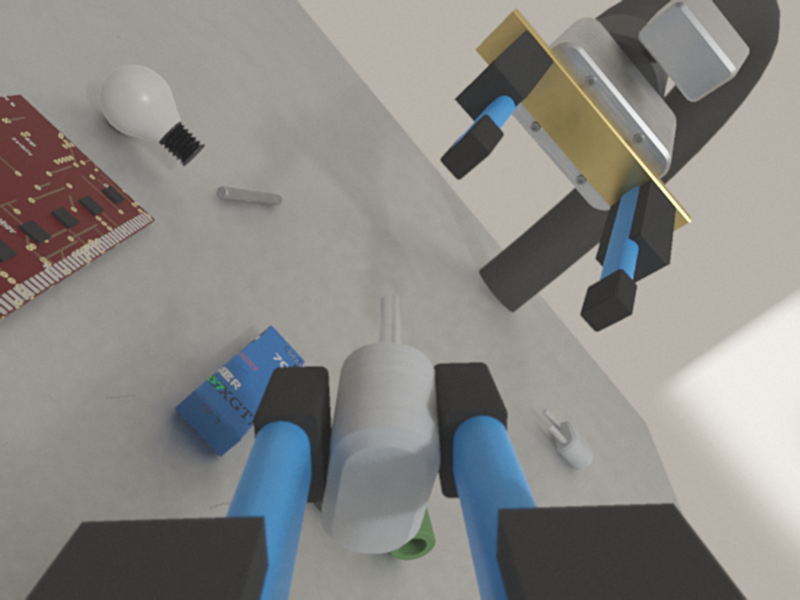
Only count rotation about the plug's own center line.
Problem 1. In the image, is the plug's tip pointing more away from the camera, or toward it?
away
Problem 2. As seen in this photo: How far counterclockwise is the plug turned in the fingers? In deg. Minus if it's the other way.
-10
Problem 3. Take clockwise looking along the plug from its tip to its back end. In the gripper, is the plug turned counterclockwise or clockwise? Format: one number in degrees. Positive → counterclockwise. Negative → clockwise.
10
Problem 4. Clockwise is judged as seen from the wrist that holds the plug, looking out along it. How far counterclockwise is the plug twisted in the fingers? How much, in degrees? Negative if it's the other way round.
-10
